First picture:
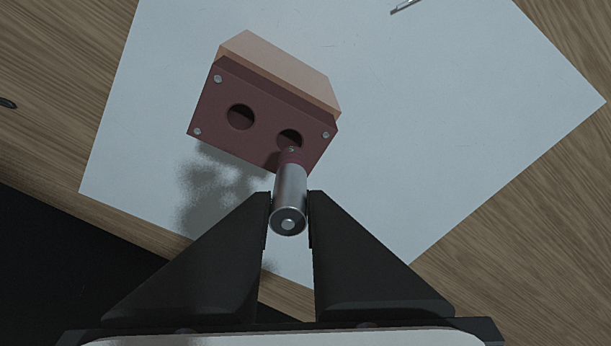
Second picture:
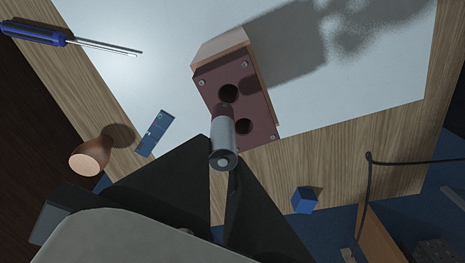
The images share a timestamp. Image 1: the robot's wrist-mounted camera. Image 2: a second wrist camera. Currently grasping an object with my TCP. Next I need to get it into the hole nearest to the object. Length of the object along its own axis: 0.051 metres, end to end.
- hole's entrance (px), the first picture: [289, 142]
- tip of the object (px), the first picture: [292, 158]
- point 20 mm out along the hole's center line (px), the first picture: [288, 158]
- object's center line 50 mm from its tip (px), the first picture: [287, 222]
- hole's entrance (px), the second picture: [229, 94]
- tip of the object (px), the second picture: [222, 111]
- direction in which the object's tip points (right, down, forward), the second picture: [-0.04, -0.54, 0.84]
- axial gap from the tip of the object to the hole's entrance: 27.3 mm
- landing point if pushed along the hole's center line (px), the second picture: [223, 96]
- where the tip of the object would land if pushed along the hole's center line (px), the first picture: [293, 136]

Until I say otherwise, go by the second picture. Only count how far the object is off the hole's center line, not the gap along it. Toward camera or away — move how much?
1.5 mm toward the camera.

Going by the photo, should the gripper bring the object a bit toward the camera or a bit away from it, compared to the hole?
A bit toward the camera, 1.5 mm.

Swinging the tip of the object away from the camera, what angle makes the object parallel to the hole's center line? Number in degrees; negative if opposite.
+1

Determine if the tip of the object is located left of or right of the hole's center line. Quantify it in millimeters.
left, 4.4 mm

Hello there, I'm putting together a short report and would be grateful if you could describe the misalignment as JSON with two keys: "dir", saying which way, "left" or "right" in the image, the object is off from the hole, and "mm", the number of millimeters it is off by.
{"dir": "left", "mm": 4.4}

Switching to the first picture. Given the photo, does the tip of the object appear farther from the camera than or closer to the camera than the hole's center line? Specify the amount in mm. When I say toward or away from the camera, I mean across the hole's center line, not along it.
closer, 4.0 mm

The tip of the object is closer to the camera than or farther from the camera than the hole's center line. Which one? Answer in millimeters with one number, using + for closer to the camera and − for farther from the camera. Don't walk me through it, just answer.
+4.0
